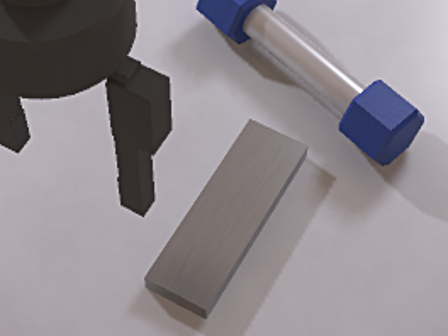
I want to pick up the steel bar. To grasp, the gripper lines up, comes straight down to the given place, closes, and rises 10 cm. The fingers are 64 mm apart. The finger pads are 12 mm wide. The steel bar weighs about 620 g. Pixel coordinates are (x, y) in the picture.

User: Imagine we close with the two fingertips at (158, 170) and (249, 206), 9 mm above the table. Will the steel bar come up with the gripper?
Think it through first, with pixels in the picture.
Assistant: Way in: a finger hits the steel bar at (248, 207).
Answer: No
